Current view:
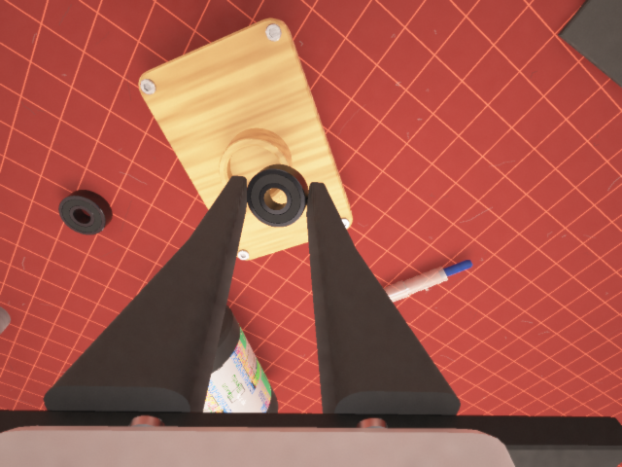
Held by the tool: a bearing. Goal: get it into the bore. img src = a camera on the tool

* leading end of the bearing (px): (280, 193)
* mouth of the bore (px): (254, 174)
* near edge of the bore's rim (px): (260, 147)
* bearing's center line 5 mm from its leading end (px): (277, 196)
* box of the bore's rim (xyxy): [226, 146, 282, 199]
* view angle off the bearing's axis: 23.0°
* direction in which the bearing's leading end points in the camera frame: [0.17, -0.41, 0.90]
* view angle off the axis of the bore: 23.4°
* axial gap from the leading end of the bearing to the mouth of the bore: 12.0 mm
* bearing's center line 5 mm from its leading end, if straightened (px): (279, 198)
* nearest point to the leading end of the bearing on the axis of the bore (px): (250, 185)
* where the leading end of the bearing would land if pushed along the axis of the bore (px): (282, 181)

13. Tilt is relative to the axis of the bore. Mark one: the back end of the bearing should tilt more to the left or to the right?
right

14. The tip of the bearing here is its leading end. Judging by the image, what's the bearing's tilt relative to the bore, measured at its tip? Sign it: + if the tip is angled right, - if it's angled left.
11.5°
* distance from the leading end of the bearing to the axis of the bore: 12.7 mm
